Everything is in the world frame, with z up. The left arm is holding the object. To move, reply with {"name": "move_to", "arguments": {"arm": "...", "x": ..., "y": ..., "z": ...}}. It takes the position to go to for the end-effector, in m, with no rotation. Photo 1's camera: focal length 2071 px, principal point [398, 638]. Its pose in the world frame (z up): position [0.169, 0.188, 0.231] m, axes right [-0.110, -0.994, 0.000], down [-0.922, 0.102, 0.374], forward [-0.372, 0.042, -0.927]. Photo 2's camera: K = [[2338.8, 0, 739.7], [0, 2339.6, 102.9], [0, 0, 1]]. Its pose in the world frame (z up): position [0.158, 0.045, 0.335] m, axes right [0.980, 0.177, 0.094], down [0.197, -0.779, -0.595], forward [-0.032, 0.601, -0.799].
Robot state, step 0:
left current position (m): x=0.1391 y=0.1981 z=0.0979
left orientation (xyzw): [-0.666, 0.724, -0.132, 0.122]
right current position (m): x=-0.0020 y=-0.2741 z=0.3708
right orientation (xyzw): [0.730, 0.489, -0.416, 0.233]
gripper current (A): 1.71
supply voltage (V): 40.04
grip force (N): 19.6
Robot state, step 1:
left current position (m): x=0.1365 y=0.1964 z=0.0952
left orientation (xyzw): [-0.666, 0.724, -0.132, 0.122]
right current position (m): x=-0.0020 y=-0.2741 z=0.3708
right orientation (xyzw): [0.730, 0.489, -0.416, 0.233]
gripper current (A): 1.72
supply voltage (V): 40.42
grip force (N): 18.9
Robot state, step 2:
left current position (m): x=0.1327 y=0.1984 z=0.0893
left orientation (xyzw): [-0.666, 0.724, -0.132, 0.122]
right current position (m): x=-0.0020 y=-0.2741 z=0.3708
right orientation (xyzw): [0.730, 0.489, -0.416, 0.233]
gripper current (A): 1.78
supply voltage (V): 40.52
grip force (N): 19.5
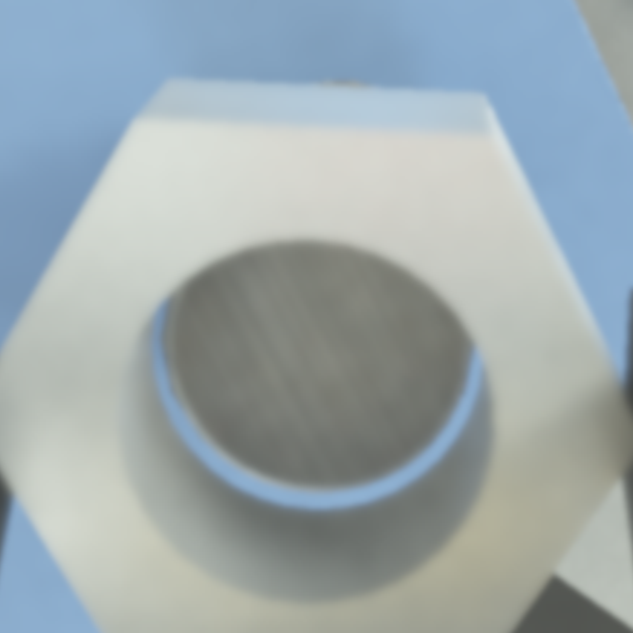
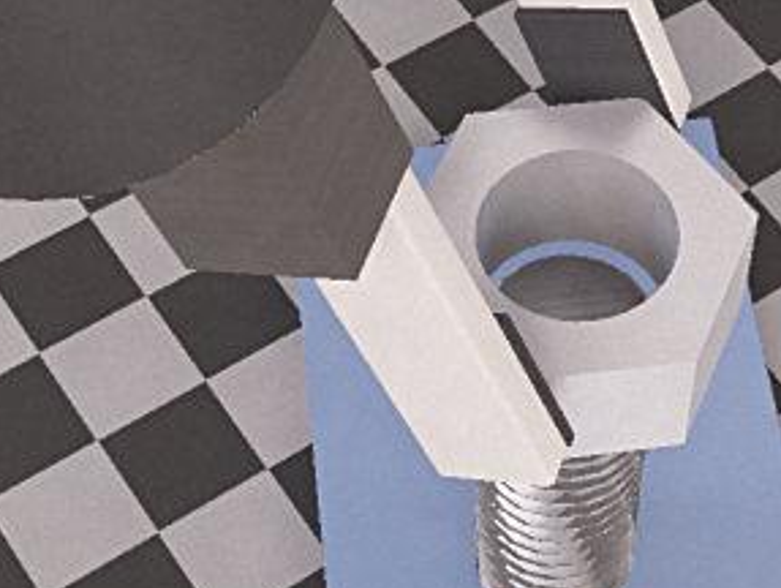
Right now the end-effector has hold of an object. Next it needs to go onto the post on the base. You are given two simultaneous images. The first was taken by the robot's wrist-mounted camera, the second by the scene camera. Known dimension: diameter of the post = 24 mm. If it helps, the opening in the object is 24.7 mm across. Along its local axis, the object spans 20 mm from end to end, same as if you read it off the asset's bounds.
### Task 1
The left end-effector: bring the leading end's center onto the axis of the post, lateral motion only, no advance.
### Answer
{"name": "move_to", "arguments": {"arm": "left", "x": 0.1324, "y": 0.1985, "z": 0.0893}}

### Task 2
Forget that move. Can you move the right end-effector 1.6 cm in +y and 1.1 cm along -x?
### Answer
{"name": "move_to", "arguments": {"arm": "right", "x": -0.0130, "y": -0.2581, "z": 0.3708}}
